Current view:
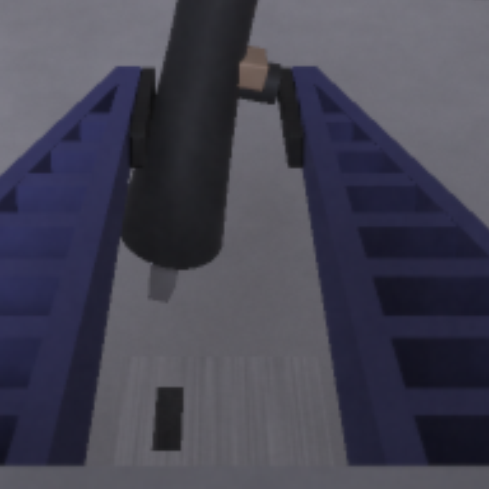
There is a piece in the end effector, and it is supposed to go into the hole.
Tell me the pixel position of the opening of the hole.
[168, 417]

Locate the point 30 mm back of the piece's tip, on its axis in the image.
[200, 79]

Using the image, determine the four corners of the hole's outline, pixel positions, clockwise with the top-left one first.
[157, 386], [183, 386], [181, 450], [151, 450]

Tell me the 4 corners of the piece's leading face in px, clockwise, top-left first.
[152, 263], [170, 267], [167, 302], [148, 299]

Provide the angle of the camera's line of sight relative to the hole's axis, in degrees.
52°

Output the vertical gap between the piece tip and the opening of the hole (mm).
20.1 mm

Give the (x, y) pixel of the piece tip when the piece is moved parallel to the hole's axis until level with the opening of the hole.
[160, 412]

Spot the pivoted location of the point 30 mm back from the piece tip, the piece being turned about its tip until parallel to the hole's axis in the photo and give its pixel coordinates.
[157, 79]

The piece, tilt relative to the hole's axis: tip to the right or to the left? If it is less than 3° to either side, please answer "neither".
left

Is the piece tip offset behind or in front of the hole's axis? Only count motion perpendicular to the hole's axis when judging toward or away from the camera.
behind

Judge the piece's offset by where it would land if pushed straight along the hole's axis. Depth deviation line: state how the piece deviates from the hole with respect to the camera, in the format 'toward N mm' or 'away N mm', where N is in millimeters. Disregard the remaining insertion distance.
away 1.1 mm

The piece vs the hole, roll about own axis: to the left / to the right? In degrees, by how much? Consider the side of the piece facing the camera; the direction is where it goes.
0°

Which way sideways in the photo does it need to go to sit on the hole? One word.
right

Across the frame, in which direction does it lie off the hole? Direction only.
left

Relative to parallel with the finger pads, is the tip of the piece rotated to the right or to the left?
left

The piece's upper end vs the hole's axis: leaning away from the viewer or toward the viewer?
away

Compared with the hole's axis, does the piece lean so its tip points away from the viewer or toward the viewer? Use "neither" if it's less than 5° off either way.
neither

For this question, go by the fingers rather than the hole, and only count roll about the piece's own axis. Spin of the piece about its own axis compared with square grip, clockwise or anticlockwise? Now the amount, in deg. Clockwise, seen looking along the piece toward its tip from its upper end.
0°

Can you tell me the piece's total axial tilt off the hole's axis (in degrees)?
12°
